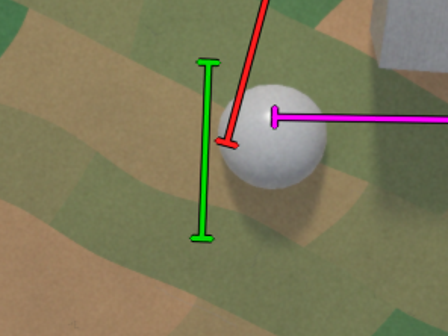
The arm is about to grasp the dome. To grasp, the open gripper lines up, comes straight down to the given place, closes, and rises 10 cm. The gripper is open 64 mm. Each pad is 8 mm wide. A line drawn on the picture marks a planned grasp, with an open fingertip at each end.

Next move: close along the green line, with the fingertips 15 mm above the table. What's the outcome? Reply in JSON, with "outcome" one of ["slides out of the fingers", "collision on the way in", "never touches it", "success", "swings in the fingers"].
{"outcome": "never touches it"}
